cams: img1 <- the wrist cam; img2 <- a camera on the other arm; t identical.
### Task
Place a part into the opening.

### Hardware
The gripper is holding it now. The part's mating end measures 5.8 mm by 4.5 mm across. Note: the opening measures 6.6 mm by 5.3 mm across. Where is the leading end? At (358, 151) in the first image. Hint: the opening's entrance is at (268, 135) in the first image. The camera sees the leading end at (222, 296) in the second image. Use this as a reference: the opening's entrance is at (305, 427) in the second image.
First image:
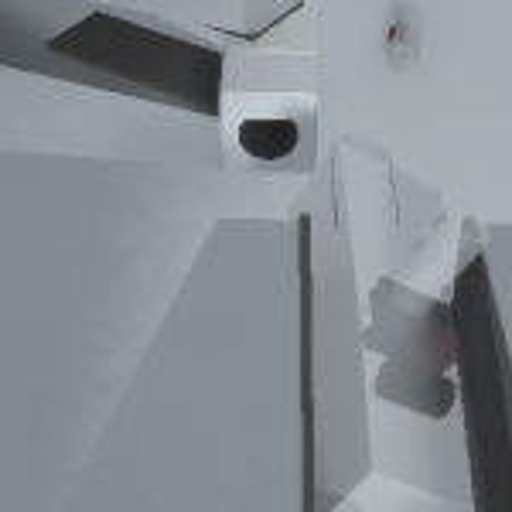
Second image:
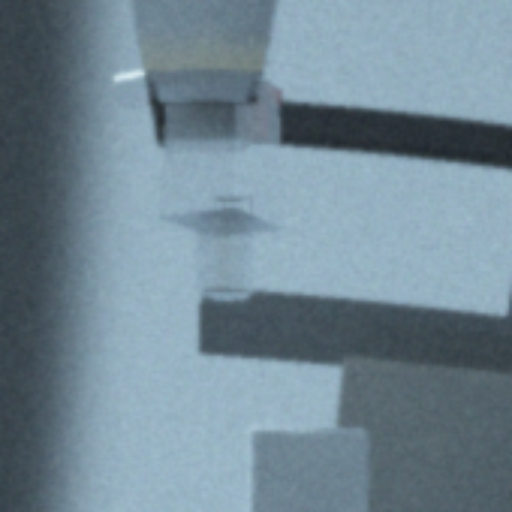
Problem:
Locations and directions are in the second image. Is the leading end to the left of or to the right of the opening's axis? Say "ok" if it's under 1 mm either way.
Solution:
Left
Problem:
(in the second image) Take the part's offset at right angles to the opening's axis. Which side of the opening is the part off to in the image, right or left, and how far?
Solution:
Left, 8.0 mm
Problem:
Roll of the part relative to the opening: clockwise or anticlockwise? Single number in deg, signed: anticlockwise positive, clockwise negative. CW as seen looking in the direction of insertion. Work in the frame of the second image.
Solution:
-29.5
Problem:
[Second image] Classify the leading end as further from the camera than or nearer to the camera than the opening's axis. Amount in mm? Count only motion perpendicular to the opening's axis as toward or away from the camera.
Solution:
8.4 mm further
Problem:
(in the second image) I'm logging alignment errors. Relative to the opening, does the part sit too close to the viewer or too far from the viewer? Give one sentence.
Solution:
It sits too far from the viewer.
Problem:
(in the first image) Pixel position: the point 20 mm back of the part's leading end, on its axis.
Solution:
(375, 291)
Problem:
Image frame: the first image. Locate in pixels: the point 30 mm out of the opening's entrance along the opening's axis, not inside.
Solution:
(263, 327)
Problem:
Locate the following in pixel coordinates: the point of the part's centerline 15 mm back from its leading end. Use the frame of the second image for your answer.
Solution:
(223, 154)
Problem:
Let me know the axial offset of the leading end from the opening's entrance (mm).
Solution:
13.3
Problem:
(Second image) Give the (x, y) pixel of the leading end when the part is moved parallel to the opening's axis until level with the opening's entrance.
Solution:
(222, 428)
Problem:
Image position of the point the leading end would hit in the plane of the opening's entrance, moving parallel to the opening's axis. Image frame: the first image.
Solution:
(353, 77)
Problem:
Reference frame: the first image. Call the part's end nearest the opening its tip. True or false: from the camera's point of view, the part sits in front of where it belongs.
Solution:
True
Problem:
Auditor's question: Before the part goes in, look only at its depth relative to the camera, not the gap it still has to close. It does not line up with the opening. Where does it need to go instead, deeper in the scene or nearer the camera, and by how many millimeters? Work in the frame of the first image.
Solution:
Deeper in the scene, 7.2 mm
